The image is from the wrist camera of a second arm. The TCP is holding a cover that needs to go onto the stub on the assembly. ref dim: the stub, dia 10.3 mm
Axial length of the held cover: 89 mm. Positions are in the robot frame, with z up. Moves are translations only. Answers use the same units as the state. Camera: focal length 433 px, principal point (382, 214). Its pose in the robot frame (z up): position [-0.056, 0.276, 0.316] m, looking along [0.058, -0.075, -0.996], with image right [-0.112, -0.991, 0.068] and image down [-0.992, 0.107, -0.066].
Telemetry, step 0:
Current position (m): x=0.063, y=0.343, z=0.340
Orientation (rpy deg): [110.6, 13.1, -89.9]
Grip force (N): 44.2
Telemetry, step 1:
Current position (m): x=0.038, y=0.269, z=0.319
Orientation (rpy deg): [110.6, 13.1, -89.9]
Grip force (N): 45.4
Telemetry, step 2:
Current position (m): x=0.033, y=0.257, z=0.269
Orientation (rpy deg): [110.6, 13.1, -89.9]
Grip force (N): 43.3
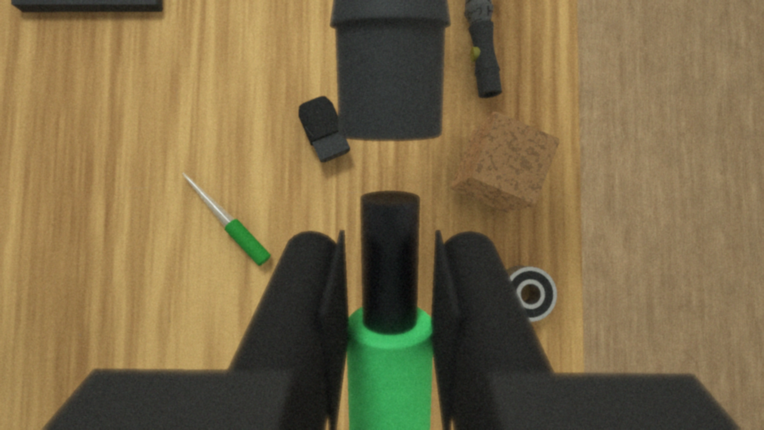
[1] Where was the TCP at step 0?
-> x=0.063, y=0.343, z=0.340
